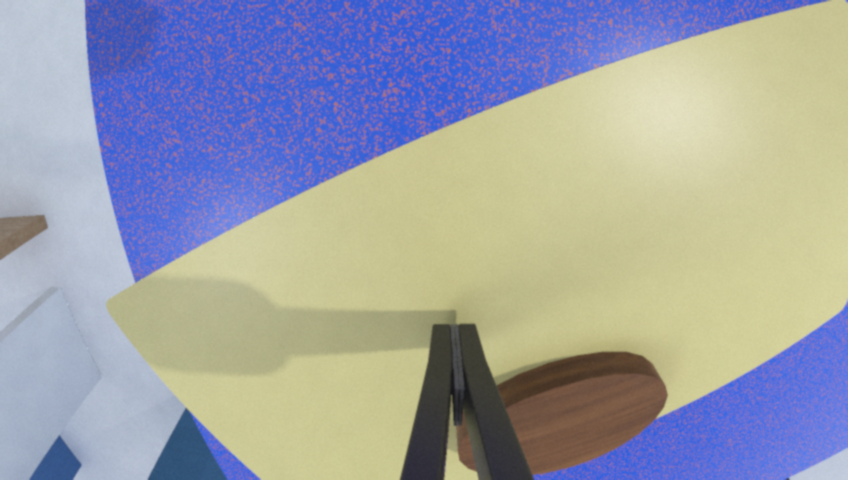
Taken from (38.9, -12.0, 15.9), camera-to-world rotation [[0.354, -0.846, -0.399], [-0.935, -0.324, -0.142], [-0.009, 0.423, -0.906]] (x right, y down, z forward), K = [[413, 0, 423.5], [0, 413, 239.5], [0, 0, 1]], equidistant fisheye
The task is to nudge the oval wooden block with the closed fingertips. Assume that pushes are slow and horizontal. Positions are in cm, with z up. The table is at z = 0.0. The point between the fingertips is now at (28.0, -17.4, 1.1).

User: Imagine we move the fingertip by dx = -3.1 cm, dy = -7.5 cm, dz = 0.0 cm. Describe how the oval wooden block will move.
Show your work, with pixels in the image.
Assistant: The push goes from (453, 342) to (554, 415).
In the image, it goes mostly right.
The center of mass is at (562, 420).
The push's line passes through the center of mass.
Pushing right, through the center of mass, slides it with almost no turn.
Answer: It slides along with almost no turn.
